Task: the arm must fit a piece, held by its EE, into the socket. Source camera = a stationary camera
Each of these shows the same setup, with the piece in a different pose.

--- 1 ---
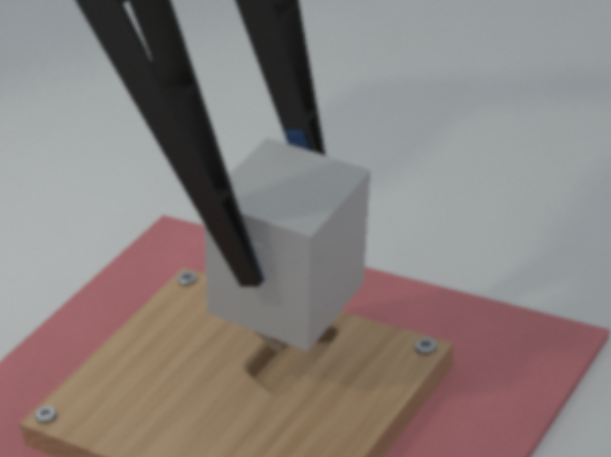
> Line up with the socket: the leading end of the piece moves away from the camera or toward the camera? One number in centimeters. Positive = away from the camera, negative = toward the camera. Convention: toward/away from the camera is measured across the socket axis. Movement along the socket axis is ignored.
0.01
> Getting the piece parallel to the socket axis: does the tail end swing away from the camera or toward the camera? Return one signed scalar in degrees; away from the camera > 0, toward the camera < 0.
4
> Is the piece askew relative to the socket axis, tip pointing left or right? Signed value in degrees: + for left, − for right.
6
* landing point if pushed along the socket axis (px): [290, 352]
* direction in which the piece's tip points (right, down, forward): [0.04, 0.77, 0.64]

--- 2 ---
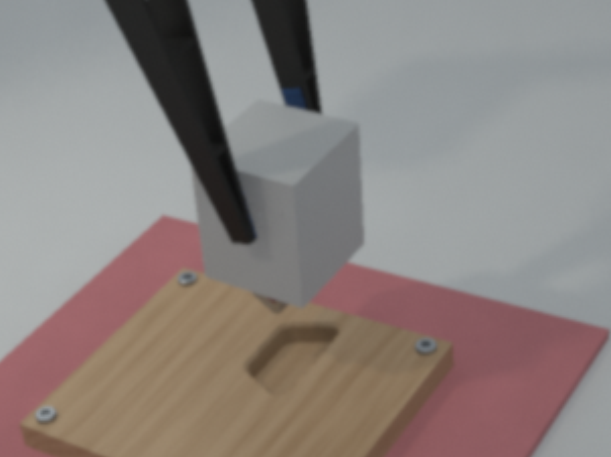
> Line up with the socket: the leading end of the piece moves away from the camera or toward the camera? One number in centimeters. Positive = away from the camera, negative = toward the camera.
-0.33
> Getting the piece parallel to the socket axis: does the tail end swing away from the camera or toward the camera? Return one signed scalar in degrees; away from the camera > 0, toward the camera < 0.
1
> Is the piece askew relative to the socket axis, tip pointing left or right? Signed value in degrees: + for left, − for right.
2
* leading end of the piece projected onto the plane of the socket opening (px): [294, 344]
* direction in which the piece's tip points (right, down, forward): [0.11, 0.80, 0.59]

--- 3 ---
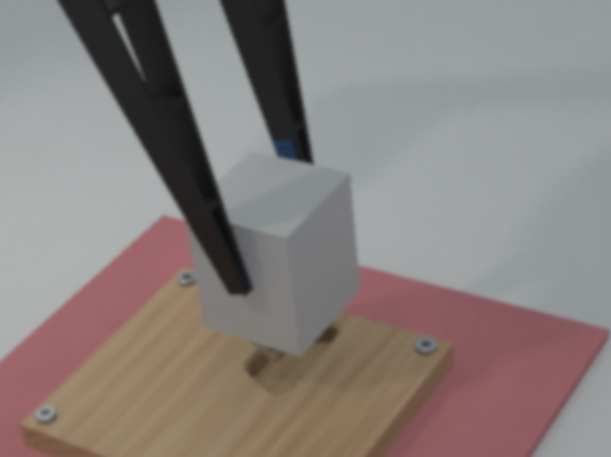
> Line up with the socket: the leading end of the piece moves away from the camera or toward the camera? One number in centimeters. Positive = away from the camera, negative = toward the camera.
0.00
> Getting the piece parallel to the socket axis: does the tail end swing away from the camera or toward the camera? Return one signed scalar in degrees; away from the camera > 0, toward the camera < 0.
0
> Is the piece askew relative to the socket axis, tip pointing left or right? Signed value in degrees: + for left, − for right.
0
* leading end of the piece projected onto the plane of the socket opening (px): [288, 352]
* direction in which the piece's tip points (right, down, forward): [0.15, 0.81, 0.57]

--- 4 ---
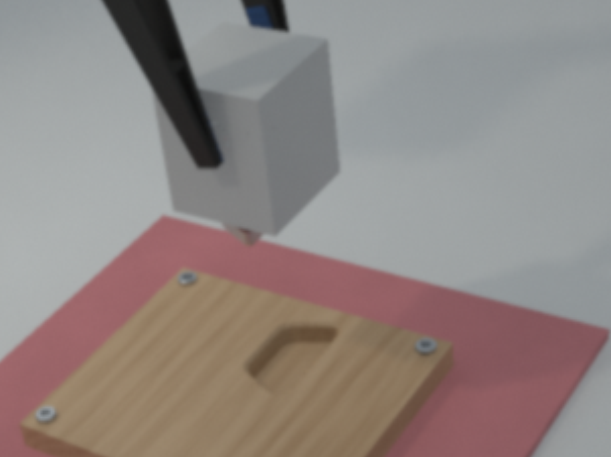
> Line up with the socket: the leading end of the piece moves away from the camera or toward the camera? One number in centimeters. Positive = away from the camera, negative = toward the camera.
0.22
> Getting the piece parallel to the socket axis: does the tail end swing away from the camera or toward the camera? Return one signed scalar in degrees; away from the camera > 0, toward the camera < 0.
0
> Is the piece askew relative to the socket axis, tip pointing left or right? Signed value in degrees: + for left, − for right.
0
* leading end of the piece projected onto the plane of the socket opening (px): [279, 358]
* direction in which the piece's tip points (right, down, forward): [0.15, 0.81, 0.57]

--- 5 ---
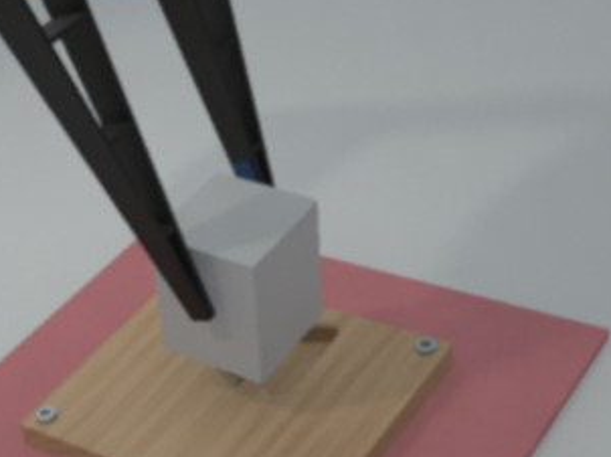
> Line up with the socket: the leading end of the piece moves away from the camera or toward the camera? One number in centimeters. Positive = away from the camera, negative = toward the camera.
0.63
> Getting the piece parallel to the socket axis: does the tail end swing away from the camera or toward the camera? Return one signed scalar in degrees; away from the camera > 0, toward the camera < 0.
2
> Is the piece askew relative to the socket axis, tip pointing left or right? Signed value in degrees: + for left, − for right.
3
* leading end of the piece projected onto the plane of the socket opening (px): [248, 372]
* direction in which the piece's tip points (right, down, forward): [0.09, 0.79, 0.60]

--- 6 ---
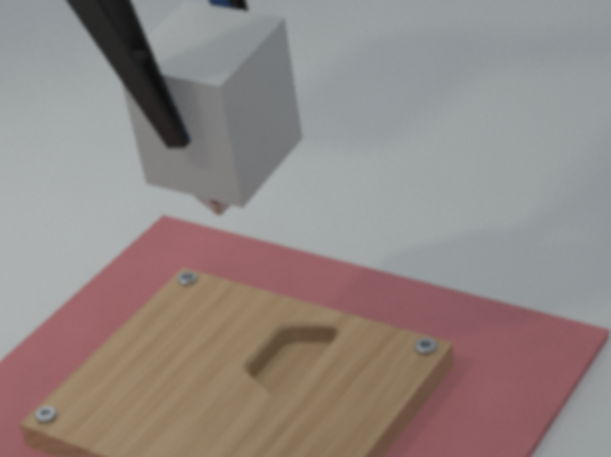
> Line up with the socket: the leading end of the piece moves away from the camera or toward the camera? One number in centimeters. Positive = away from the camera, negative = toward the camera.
-2.04
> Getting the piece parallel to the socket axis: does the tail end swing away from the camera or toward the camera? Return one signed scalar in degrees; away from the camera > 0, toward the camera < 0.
5
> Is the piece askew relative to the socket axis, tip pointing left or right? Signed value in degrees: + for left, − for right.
-2
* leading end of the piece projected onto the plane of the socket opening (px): [248, 314]
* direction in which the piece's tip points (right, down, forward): [0.18, 0.75, 0.64]

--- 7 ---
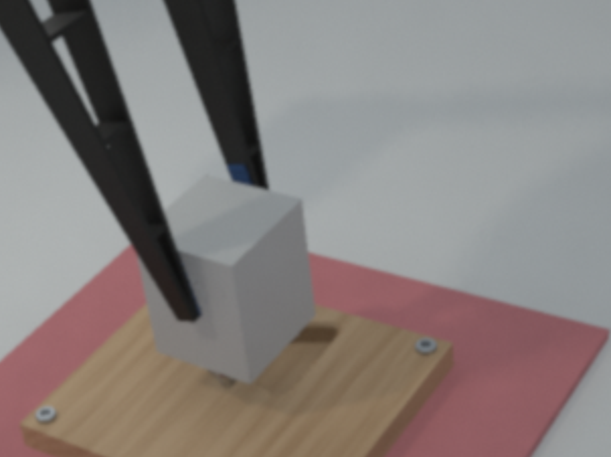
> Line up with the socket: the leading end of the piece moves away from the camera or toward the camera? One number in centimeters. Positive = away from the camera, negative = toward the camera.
0.64
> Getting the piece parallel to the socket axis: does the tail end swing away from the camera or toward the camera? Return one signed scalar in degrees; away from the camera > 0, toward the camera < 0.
0
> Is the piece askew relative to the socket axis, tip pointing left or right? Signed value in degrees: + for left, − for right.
0
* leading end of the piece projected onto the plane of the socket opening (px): [242, 373]
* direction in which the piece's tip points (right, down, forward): [0.15, 0.81, 0.57]

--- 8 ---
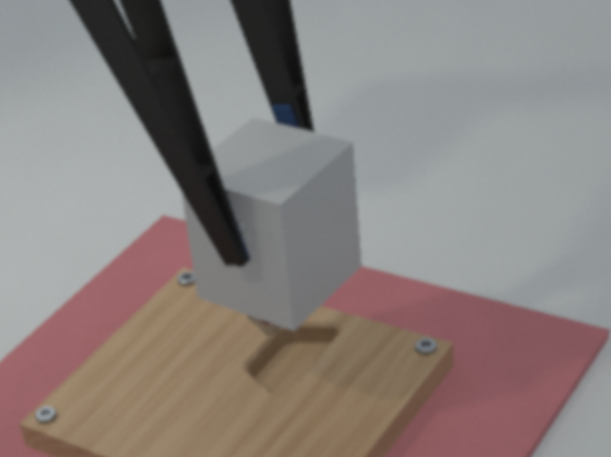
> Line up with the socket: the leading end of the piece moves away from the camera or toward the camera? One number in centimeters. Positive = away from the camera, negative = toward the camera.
0.65
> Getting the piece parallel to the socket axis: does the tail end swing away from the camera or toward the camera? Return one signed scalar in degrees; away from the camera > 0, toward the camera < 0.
0
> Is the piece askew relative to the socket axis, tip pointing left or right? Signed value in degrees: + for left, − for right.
1
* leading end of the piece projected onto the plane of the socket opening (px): [290, 366]
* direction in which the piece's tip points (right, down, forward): [0.13, 0.81, 0.57]
